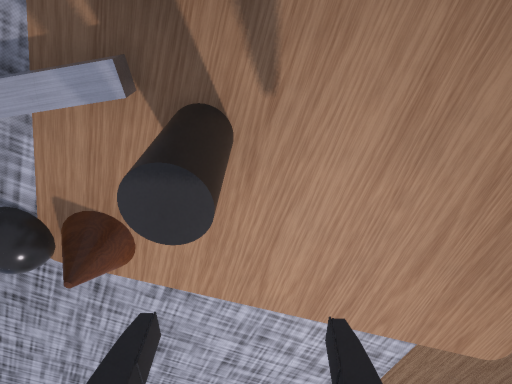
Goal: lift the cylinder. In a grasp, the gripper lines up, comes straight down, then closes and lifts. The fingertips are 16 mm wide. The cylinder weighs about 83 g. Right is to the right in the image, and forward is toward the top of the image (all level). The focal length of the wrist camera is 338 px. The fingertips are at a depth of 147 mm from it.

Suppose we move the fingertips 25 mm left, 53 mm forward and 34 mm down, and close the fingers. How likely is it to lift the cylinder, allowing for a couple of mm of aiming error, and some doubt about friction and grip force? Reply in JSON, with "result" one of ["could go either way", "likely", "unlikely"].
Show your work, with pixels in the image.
Open fingertips: (107, 177) and (270, 179)
Their height above the table: 59 mm
Way in: clear.
The fingers overlap it by 21 mm from their tips.
Width at the pads: 38 mm
Once gripped, the pads press on it head-on.
Weight: about 83 g
Center of mass: (187, 163), 2 mm horizontally from the middle of where it's gripped
The pads can hold that.
Answer: {"result": "likely"}
